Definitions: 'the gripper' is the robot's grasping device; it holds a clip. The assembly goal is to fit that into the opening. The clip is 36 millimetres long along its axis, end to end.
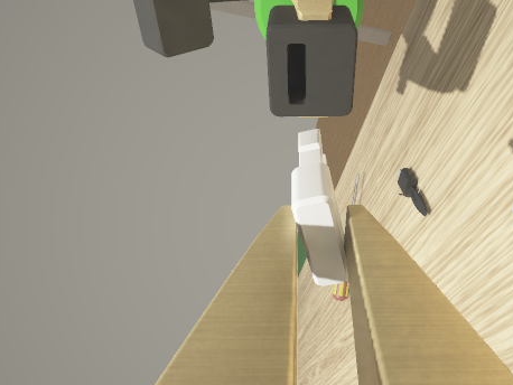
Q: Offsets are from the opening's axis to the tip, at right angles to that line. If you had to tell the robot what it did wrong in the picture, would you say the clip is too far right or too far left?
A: I'd say it's too far right.
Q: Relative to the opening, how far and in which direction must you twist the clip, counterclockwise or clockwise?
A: Twist it 13° clockwise.
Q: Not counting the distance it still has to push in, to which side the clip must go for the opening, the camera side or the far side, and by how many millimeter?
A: To the camera side, 1.7 mm.
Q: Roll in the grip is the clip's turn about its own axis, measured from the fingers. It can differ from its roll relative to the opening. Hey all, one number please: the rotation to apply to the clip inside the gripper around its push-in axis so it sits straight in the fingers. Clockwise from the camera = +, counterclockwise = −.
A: 13°
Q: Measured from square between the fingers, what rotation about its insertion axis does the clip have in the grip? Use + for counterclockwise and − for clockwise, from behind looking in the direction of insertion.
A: 13°
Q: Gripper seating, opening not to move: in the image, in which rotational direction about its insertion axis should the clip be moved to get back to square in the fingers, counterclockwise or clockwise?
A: Clockwise
